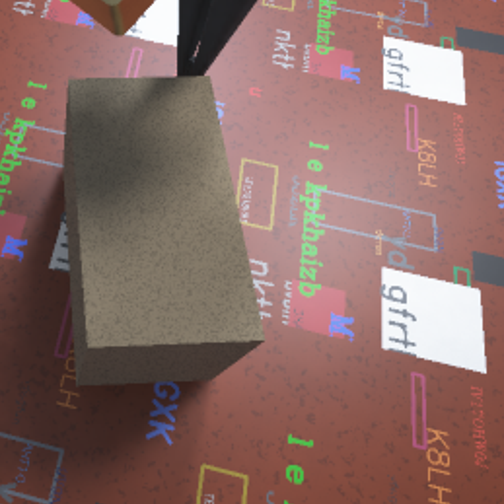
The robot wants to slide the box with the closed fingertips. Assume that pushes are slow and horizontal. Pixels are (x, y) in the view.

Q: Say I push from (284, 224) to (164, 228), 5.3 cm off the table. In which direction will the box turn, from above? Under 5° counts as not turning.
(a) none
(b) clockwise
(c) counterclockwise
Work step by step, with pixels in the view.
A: In the view, it goes mostly left.
The center of mass is at (142, 233). Projected to the push's height, it's at (144, 226).
The push's line passes through the center of mass.
Pushing left, through the center of mass, slides it with almost no turn.
Answer: a
